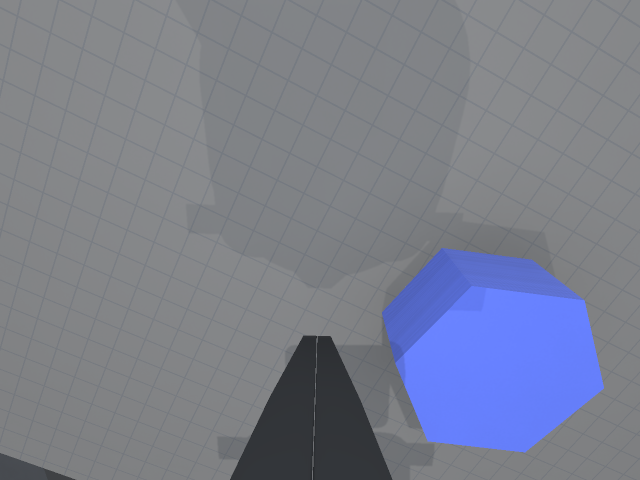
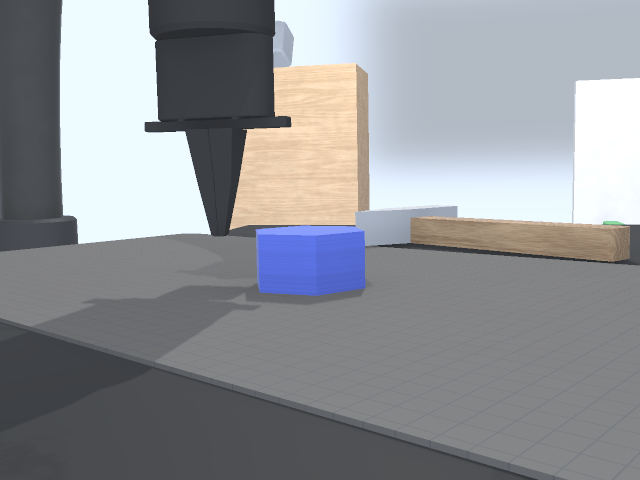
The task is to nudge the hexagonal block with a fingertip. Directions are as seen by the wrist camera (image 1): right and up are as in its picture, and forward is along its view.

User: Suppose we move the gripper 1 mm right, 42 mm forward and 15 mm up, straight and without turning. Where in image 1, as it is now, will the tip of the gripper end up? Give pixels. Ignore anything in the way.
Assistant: (318, 282)

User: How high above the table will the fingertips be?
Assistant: -18 mm

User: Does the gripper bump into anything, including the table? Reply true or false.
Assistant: true

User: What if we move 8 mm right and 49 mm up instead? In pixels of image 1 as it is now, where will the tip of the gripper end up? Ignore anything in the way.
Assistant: (342, 187)
